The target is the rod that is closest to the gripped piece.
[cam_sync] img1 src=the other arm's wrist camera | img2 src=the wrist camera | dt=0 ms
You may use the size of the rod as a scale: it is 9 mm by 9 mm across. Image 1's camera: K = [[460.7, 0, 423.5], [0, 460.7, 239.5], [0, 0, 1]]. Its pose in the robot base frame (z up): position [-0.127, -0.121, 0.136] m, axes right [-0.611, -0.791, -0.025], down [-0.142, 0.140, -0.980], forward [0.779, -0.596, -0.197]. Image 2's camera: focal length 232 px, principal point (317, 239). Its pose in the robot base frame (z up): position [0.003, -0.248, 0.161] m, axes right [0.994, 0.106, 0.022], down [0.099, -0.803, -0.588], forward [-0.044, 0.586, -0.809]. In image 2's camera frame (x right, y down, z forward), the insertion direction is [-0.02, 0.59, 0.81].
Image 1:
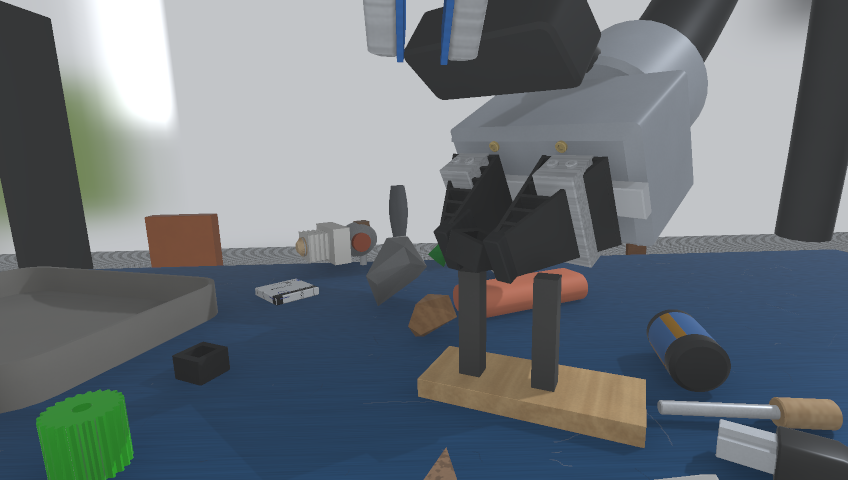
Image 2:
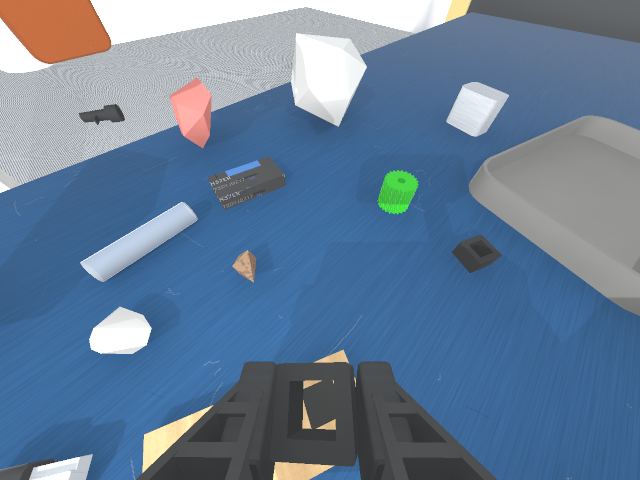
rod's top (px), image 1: (472, 269)
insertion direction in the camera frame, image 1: [0.02, 0.98, 0.20]
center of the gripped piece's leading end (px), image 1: (473, 262)

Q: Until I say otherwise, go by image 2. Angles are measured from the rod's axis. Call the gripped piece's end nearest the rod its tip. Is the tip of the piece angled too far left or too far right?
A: Too far right

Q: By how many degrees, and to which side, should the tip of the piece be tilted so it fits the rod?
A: 14° to the left
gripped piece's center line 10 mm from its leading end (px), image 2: (313, 408)

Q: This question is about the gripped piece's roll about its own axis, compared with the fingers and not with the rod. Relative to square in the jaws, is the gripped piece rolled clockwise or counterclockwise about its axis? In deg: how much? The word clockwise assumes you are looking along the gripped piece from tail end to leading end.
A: 1° counterclockwise
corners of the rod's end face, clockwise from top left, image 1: (458, 271), (465, 265), (486, 267), (479, 273)

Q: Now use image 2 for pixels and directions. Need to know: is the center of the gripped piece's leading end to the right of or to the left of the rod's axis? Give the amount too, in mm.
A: 0.1 mm left
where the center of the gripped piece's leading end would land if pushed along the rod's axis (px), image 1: (473, 269)

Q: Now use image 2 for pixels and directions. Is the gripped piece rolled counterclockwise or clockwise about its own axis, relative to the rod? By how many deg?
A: 21° clockwise

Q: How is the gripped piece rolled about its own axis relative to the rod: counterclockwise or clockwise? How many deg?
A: 21° clockwise
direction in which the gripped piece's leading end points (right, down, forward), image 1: [-0.21, 0.93, 0.30]

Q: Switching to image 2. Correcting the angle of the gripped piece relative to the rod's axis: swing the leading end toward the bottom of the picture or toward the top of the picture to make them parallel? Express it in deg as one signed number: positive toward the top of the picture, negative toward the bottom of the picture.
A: -5

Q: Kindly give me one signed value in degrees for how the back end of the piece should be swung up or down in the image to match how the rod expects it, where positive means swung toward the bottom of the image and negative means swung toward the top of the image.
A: -5°
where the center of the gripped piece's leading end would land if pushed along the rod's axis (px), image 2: (321, 403)
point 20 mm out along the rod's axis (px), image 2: (326, 400)
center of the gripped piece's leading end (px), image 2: (322, 403)
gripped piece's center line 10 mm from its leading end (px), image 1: (479, 239)
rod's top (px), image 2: (322, 402)

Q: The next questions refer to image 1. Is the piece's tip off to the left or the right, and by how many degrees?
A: The left, 14°

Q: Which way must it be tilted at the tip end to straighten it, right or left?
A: right

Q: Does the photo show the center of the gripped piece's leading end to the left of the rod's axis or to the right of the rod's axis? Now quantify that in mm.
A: 0.3 mm right
